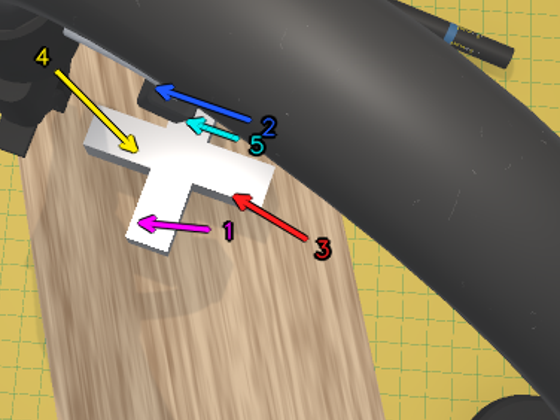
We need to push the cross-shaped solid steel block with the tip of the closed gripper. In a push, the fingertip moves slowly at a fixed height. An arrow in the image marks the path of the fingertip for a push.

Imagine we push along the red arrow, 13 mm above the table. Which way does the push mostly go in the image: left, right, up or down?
left

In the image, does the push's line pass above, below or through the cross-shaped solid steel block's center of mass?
Through it

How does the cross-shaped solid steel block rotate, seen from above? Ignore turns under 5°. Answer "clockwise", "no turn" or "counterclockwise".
no turn
